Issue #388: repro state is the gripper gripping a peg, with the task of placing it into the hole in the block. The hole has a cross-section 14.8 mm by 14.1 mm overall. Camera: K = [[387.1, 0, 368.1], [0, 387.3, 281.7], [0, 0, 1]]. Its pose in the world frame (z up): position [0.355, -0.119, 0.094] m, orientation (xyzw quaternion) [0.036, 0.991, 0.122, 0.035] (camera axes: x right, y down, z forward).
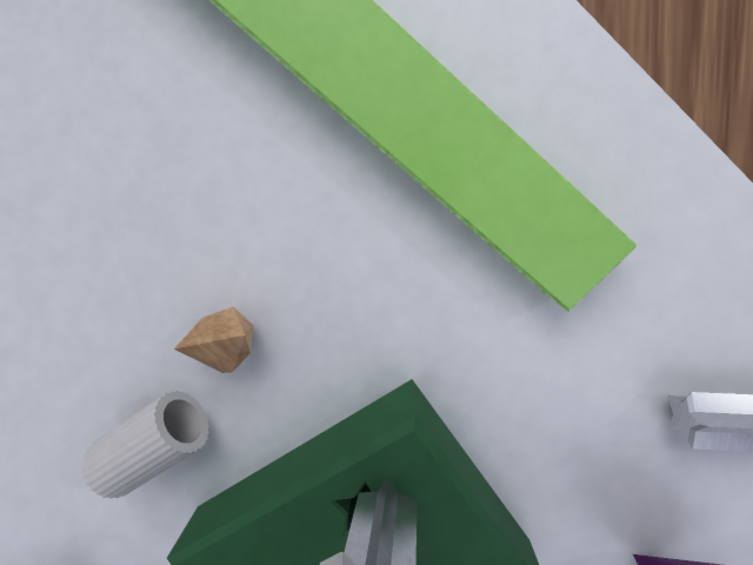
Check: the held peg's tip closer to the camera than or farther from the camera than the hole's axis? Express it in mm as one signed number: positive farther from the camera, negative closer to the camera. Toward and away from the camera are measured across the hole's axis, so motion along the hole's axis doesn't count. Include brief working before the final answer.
Tip at (387, 502), hole at (365, 512)
Gap along the axis ≈ 1.9 mm
Pushed straight in, it lands at (388, 496)
Its miss has a component of 18.5 px closer to the camera
Scale that way ≈ 3.52 px/mm
Offset = 18.5 / 3.52 = 5.3 mm
=> -5.3

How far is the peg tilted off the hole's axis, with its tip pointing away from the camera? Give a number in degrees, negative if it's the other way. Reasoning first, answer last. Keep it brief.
If it were straight, the peg would be seen about 44° from end-on
It's seen about 37° from end-on
Its tail end leans 44 - 37 = 7° closer to the camera, so its tip points farther from the camera
=> 7

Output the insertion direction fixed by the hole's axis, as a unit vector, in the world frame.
[0.00, 0.00, -1.00]

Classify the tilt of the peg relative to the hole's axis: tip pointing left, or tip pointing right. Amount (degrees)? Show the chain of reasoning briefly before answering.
Tip at (387, 502)
10 mm back along its center line: (383, 536)
If it were straight, that would be at (387, 541)
The difference has a component of 4.2 px left
At about 4.94 px/mm, that's 4.2 / 4.94 = 0.9 mm
Its tail end leans asin(0.9 / 10) = 5° that way, so its tip points right
=> 5° right

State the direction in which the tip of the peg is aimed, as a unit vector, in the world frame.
[-0.07, 0.12, -0.99]

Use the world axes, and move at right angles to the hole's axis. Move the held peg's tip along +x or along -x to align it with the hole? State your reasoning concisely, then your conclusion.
Move right ≈ -5.1 mm, along [-0.99, 0.12, 0.00]
Move farther from the camera ≈ 5.3 mm, along [0.12, 0.99, 0.00]
x: -5.1 × -0.99 + 5.3 × 0.12 = 5.7 mm
=> +x

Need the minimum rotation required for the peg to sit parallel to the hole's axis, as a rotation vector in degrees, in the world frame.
[-7, -4, 0]
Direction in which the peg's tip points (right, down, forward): [0.14, -0.13, 0.98]
